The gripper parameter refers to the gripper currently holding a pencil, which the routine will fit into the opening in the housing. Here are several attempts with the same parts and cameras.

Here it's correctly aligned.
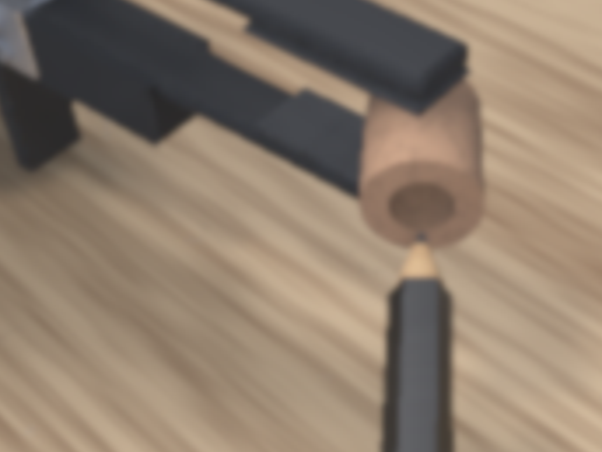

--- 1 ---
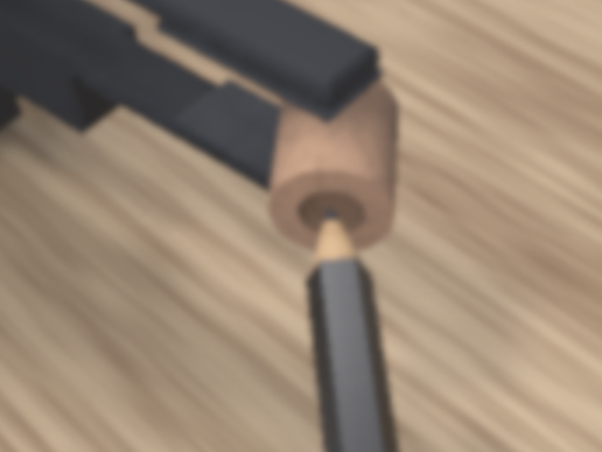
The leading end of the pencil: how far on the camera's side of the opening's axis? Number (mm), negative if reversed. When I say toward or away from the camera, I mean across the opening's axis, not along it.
7.0
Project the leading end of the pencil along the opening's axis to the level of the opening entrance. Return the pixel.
(332, 183)
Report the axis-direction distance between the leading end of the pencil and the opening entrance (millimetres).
5.6 mm
